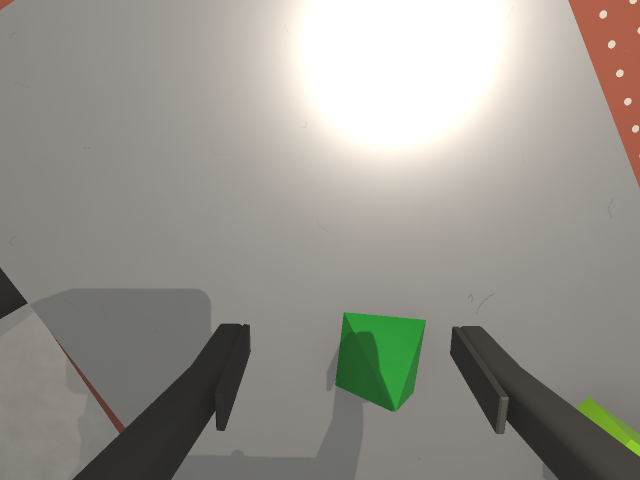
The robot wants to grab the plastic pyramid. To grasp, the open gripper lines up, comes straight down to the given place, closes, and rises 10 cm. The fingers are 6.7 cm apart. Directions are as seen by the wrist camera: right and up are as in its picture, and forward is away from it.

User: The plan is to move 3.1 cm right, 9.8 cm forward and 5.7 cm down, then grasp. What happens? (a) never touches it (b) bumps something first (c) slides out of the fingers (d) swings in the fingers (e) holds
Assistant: e

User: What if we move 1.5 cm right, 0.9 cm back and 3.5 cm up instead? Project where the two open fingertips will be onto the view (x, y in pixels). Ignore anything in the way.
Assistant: (292, 232) and (505, 234)

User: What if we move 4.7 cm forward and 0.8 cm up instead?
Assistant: (267, 295) and (417, 296)
